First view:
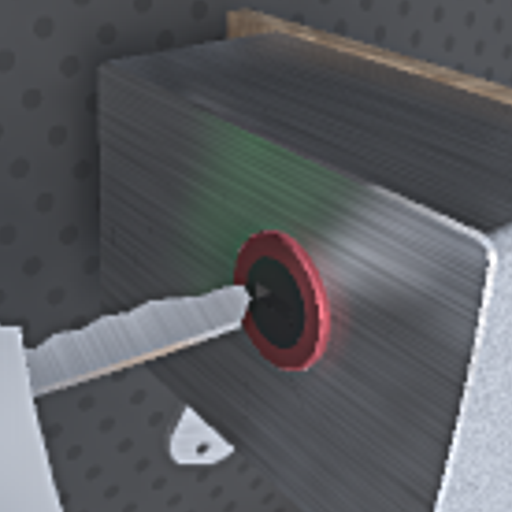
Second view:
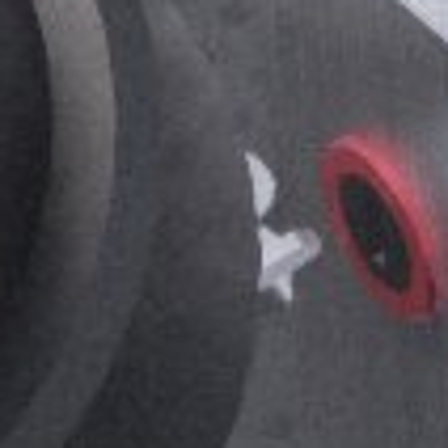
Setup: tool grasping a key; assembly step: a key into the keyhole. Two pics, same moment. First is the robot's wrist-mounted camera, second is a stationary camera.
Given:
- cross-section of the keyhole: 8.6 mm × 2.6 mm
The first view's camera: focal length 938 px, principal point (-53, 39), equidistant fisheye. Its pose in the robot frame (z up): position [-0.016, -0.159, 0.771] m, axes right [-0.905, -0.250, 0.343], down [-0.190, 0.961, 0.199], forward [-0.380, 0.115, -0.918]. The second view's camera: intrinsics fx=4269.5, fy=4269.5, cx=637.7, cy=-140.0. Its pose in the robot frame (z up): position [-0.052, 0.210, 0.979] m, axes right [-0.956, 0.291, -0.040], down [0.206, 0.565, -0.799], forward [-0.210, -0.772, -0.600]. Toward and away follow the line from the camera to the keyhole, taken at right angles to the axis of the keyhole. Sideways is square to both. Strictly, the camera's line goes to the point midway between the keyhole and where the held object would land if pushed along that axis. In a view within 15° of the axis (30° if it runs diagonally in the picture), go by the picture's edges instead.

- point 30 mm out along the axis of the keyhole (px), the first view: (89, 365)
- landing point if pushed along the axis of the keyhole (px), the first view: (275, 284)
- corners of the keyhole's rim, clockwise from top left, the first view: (257, 283), (294, 307), (292, 323), (256, 298)
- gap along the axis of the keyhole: 5.5 mm
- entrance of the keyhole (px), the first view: (274, 303)
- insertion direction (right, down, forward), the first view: [0.94, -0.14, 0.32]
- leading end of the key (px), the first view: (244, 295)
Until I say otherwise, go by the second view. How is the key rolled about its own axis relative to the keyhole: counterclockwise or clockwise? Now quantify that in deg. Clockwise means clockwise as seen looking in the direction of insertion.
clockwise, 25°
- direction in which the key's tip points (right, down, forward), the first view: [0.95, -0.19, 0.26]
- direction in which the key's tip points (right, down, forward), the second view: [0.76, -0.45, 0.46]
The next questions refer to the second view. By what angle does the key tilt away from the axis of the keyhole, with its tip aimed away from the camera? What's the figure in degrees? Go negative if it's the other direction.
0
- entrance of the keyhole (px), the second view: (375, 232)
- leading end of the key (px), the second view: (315, 240)
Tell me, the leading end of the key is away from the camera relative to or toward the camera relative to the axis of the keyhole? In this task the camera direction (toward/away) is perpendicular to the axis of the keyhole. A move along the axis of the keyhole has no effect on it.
away
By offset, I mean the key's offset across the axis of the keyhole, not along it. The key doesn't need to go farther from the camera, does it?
No, it doesn't.
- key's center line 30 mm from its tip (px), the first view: (44, 361)
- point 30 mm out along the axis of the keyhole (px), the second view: (129, 358)
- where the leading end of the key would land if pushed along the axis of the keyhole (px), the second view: (359, 218)
